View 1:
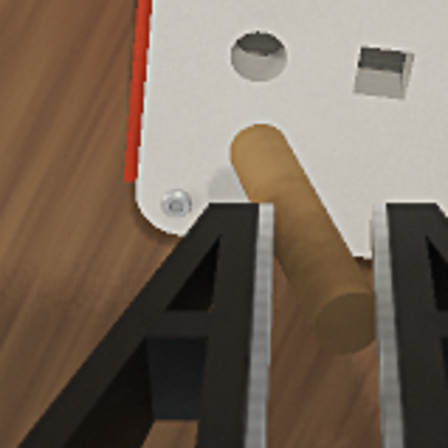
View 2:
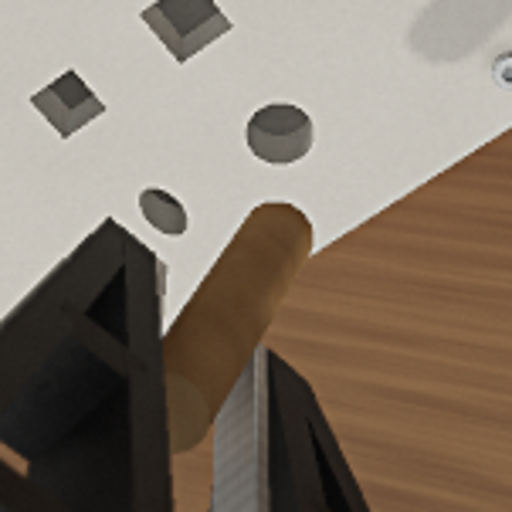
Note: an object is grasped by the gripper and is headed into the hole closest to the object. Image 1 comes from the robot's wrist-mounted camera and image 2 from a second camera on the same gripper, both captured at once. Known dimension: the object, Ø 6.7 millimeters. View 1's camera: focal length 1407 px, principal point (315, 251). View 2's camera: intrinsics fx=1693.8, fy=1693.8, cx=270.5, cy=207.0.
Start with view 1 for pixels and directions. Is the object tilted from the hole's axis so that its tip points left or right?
left
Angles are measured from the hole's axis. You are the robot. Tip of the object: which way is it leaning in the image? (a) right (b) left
b
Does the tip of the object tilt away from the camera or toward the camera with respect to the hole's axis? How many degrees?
away, 6°
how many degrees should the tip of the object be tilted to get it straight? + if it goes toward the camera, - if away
+6°
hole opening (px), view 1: (258, 57)
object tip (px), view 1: (258, 150)
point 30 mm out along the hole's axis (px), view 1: (249, 191)
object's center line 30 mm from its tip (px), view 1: (332, 291)
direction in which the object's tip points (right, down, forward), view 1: [-0.27, -0.50, 0.82]
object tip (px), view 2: (278, 235)
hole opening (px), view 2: (280, 134)
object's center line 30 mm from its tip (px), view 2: (186, 379)
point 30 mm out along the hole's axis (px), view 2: (285, 285)
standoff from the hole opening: 21.9 mm
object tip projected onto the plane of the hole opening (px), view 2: (275, 130)
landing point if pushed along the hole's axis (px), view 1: (264, 56)
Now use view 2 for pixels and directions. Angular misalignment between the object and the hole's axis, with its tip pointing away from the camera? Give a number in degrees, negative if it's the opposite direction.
8
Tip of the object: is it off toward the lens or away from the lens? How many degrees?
Away from the lens, 8°
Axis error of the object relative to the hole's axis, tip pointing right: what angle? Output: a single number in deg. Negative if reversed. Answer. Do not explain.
14
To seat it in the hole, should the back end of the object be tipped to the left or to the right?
right
